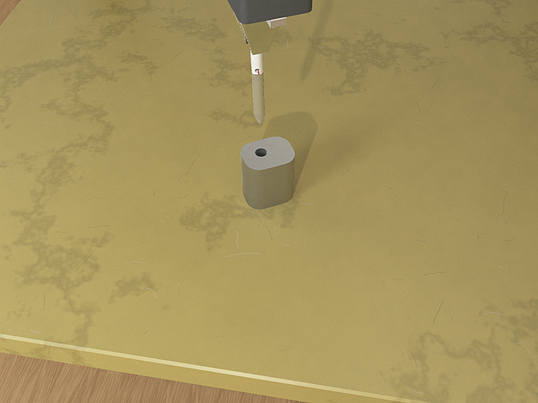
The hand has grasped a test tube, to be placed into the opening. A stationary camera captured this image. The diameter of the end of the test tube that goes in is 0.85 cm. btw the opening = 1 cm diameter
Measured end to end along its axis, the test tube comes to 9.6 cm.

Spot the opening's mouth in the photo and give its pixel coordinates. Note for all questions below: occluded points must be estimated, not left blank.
(261, 152)

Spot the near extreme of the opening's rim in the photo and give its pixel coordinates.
(261, 156)

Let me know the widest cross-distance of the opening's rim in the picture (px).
12 px

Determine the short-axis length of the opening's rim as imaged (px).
8 px

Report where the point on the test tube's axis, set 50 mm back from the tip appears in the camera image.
(257, 68)

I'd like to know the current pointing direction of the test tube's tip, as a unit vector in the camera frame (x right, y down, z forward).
[0.03, 0.71, 0.70]

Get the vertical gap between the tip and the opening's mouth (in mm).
32 mm

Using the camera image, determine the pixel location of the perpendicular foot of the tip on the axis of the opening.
(260, 123)

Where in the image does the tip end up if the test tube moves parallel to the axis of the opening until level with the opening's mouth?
(260, 151)

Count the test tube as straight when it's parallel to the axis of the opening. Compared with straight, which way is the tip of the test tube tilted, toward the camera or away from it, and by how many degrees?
Toward the camera, 4°

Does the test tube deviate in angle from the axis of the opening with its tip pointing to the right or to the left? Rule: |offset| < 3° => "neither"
neither

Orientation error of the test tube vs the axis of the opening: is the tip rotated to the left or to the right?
Right
